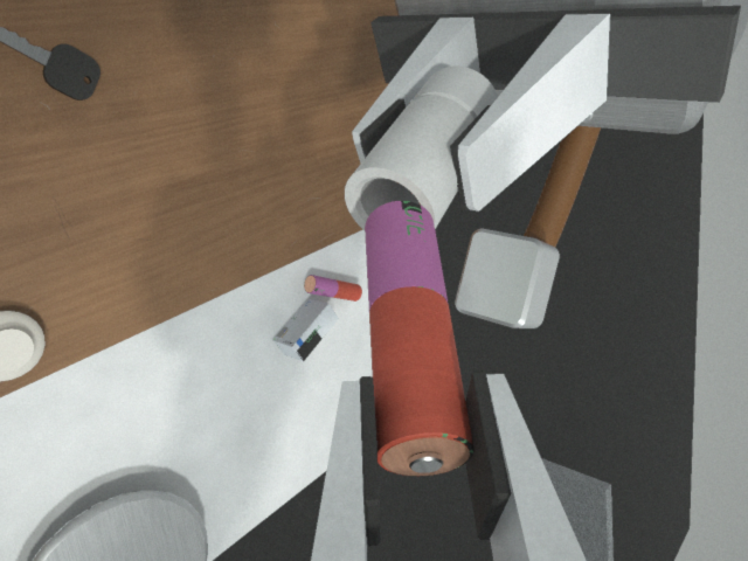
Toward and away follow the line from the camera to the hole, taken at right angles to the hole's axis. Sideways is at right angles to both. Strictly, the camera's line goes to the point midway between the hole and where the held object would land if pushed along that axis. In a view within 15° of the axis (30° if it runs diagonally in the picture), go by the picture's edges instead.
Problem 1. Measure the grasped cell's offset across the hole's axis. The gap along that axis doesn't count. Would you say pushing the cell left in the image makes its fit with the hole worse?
No

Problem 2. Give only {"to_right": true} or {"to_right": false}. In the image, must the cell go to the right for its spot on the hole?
{"to_right": false}

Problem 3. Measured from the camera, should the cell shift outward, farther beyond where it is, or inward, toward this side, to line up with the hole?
Outward

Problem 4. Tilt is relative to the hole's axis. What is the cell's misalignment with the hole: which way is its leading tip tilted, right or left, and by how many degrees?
Left, 25 degrees

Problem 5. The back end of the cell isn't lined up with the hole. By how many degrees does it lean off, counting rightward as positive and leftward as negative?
+25°

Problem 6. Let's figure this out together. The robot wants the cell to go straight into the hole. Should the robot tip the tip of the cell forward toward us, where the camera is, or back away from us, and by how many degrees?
Forward toward us, 14 degrees.
